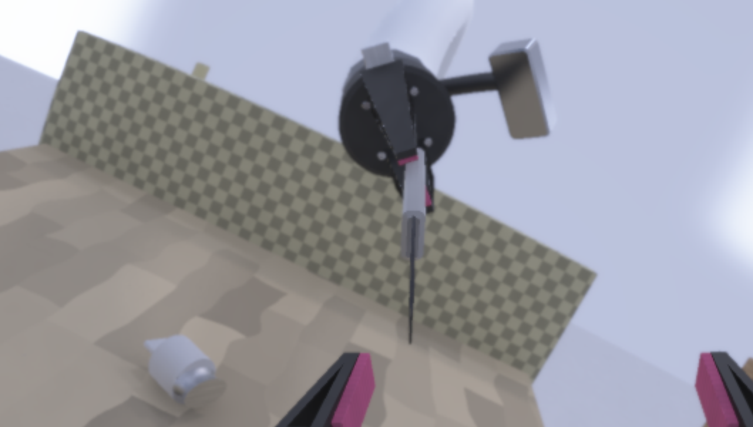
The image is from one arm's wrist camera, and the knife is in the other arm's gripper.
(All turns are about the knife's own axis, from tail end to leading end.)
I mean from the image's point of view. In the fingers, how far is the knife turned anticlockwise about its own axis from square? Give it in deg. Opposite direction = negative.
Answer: -18.4
